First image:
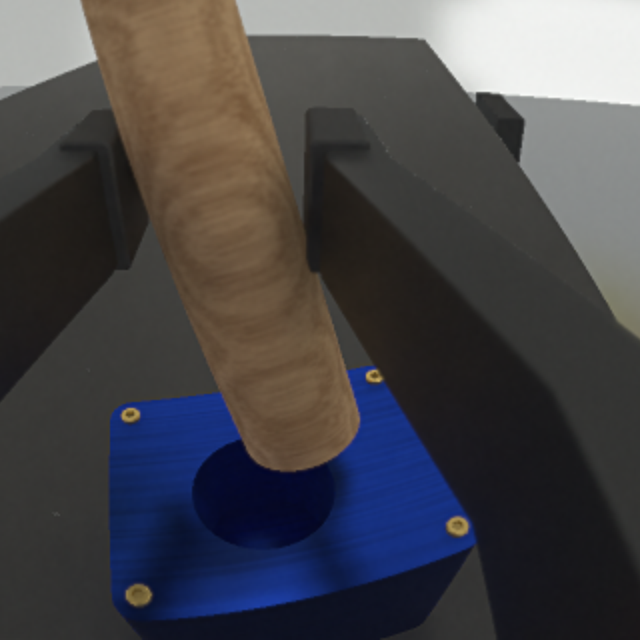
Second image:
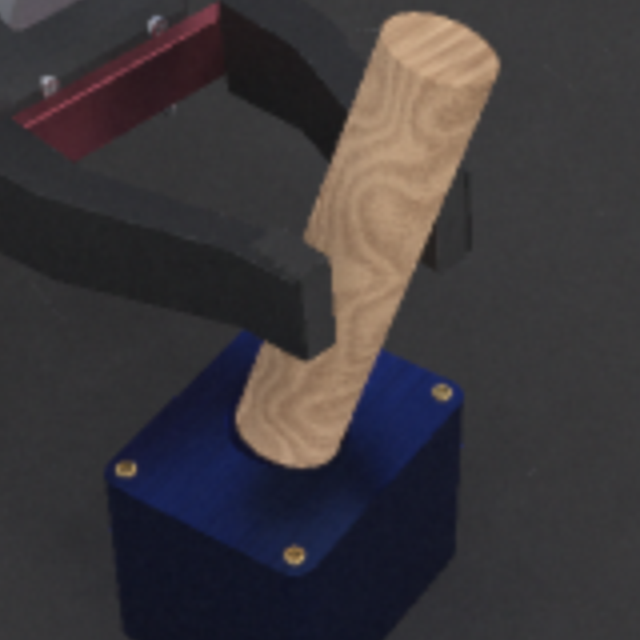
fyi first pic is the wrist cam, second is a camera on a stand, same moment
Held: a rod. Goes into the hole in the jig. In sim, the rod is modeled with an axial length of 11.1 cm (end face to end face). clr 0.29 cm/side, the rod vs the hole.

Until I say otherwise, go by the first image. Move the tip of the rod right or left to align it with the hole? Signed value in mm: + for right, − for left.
-8.7
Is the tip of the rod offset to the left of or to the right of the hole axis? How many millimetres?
right, 8.7 mm
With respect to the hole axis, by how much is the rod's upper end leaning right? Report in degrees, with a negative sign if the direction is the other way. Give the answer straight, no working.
-15
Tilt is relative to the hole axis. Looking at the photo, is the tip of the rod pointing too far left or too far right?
It's pointing too far right.
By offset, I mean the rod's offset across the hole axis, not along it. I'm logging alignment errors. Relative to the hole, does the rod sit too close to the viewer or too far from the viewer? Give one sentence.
It sits too far from the viewer.
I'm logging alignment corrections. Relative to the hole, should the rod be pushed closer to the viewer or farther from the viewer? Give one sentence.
It should be pushed closer to the viewer.
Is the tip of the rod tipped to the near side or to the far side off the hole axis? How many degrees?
near side, 10°
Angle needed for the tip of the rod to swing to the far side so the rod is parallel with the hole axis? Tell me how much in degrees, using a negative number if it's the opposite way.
+10
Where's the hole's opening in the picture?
x=263, y=488
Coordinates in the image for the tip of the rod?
x=302, y=428
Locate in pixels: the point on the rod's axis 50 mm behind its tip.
x=228, y=223
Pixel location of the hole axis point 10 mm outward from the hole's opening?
x=261, y=464
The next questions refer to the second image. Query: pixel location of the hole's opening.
x=287, y=420
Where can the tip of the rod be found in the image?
x=287, y=428
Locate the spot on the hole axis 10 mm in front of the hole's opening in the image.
x=287, y=391
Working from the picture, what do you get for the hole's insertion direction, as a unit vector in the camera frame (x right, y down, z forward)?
[0.03, 0.69, 0.72]
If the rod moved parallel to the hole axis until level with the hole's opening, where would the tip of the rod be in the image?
x=288, y=458
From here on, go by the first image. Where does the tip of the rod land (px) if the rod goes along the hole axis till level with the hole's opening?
x=301, y=455
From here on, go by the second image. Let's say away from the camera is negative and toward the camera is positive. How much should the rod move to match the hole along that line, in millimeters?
-12.9 mm
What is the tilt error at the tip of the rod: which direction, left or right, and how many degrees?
Left, 18°
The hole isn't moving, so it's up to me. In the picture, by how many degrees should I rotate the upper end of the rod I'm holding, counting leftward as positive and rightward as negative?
18°
